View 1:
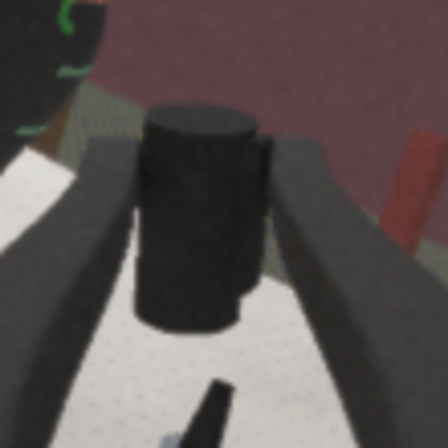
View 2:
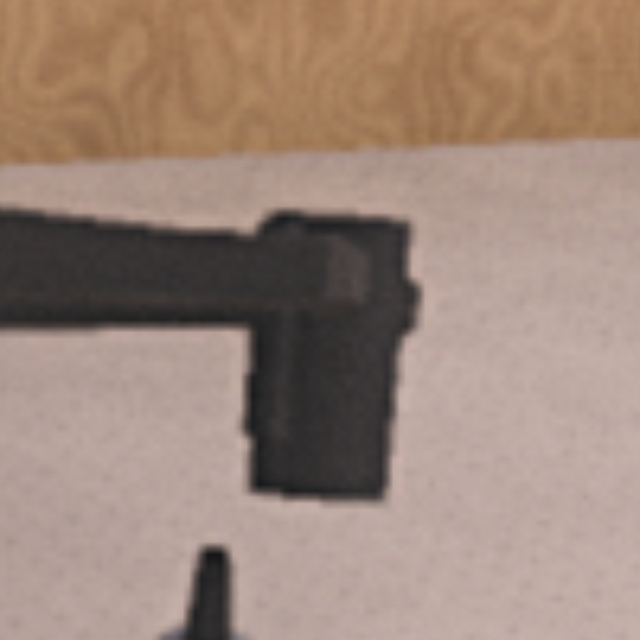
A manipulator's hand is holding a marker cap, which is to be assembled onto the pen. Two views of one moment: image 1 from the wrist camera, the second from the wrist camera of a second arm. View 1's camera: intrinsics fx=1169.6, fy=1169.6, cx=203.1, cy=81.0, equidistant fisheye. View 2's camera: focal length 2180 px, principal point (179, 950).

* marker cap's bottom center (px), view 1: (186, 313)
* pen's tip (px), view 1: (223, 385)
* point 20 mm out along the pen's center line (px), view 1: (271, 252)
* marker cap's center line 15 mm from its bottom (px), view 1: (193, 214)
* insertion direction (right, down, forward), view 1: [-0.31, 0.94, 0.13]
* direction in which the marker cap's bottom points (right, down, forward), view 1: [-0.07, 0.97, 0.23]
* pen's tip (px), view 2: (214, 550)
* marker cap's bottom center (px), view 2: (316, 497)
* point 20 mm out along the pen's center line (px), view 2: (229, 365)
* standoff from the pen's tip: 5 mm
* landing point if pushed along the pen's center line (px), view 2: (311, 545)
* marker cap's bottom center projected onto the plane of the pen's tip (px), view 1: (174, 347)
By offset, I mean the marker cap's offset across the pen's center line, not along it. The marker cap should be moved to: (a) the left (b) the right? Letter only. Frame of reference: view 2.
a
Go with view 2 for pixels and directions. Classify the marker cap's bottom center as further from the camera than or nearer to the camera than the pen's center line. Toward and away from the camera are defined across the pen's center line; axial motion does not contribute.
further
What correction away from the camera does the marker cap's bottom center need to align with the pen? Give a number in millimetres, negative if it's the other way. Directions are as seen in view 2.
-4
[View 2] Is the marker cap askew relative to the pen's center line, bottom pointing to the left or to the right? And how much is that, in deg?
1° right
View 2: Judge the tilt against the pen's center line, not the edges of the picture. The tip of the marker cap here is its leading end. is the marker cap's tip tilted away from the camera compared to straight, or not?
no
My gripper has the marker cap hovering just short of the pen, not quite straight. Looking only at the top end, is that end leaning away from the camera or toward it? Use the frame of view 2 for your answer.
Away from the camera.
